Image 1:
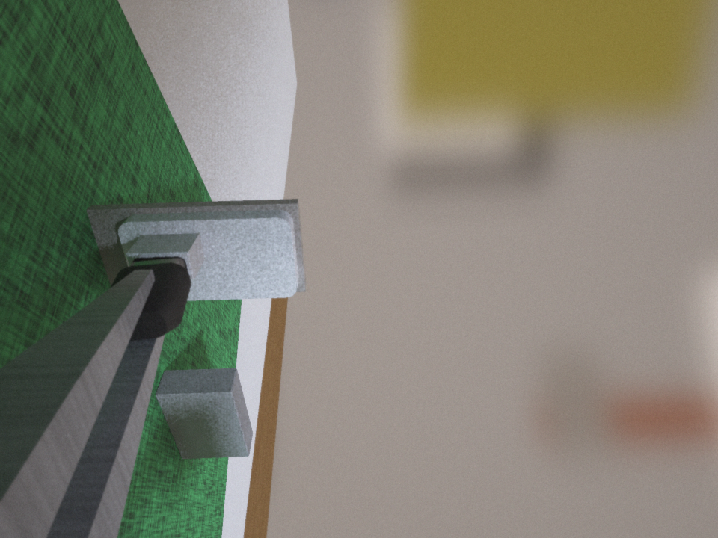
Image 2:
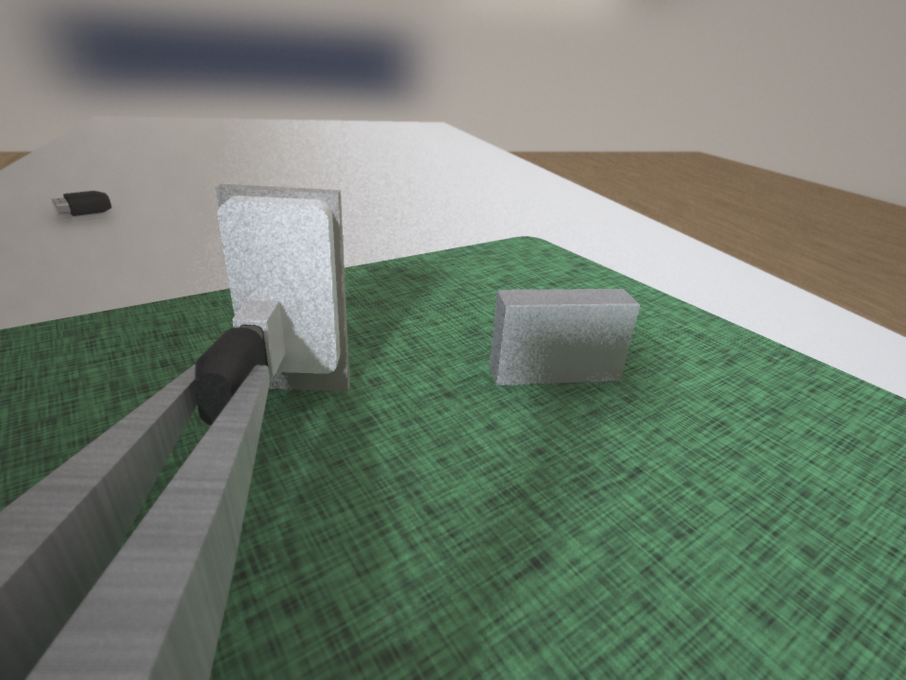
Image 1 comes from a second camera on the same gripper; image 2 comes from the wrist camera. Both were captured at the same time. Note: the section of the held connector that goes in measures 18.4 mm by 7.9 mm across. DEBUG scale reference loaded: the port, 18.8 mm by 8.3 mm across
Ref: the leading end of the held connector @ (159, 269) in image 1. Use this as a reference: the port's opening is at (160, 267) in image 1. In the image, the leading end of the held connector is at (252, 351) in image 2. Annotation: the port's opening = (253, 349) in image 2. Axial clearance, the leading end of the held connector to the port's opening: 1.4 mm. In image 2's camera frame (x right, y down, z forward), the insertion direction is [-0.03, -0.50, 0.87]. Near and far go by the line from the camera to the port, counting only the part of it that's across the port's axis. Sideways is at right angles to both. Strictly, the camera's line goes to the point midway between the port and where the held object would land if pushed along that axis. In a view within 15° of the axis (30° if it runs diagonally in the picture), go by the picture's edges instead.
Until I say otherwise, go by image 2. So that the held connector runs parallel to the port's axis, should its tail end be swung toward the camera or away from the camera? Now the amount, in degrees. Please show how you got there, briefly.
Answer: Tip at (252, 351)
30 mm back along its center line: (219, 393)
If it were straight, that would be at (220, 405)
The difference has a component of 9.9 px toward the camera
At about 2.74 px/mm, that's 9.9 / 2.74 = 3.6 mm
Its tail end leans asin(3.6 / 30) = 7° that way, so its tip points away from the camera
So: 7 deg away
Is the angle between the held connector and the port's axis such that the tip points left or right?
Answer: Right
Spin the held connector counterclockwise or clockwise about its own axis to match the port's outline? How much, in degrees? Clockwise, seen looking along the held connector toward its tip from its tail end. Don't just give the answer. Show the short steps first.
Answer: Across its tip, its midline runs from (240, 350) to (264, 351)
Matched to the port, that would run from (240, 350) to (264, 351)
So it's rolled about 0°
So: 0 deg
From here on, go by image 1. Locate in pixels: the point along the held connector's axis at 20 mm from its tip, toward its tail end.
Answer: (147, 300)
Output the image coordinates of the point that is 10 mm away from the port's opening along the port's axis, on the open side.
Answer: (150, 281)
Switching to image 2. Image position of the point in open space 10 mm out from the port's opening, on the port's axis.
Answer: (244, 365)
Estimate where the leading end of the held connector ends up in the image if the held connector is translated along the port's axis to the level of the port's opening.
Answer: (253, 349)
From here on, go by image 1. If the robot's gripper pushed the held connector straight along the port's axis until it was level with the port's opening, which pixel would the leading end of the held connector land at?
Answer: (160, 267)
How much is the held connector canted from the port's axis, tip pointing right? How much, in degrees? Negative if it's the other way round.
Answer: -6
